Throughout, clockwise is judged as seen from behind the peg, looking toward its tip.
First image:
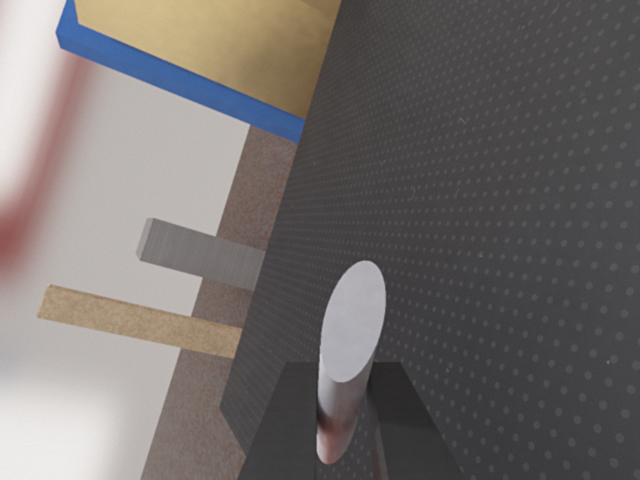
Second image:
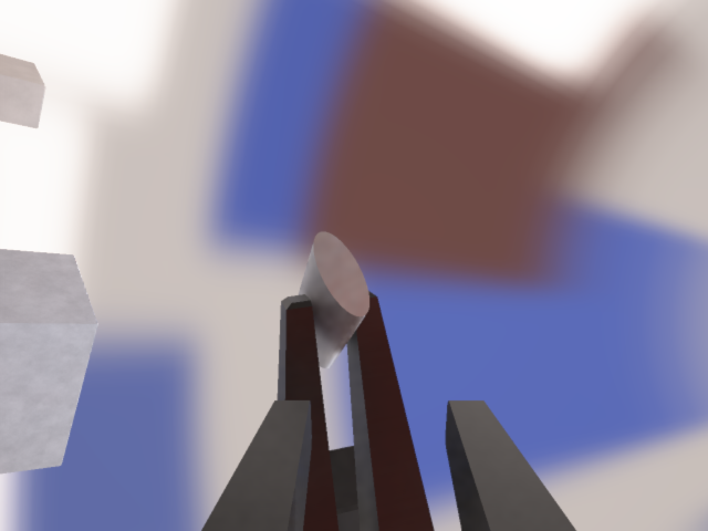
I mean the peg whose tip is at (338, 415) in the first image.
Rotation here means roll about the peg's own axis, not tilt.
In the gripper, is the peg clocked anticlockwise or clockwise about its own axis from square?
clockwise
